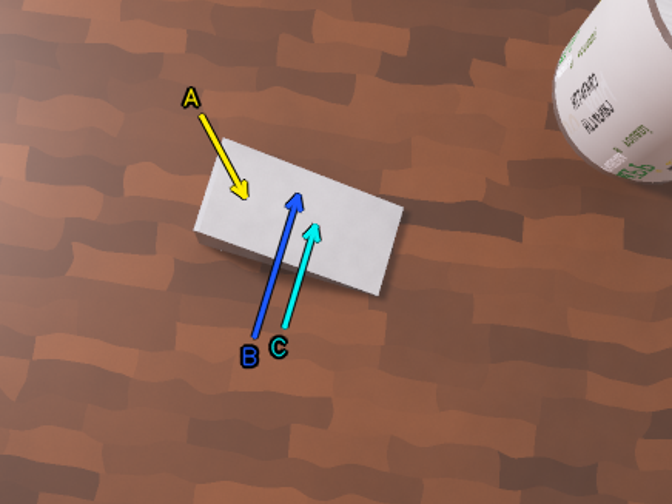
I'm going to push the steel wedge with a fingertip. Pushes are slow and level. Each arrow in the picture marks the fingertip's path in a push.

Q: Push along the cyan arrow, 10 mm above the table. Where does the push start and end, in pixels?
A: From [284, 326] to [315, 226]

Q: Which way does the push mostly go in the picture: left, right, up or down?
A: up

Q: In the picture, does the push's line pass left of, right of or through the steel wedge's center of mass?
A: Right of it

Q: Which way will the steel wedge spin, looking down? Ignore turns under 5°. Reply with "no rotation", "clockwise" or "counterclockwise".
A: counterclockwise
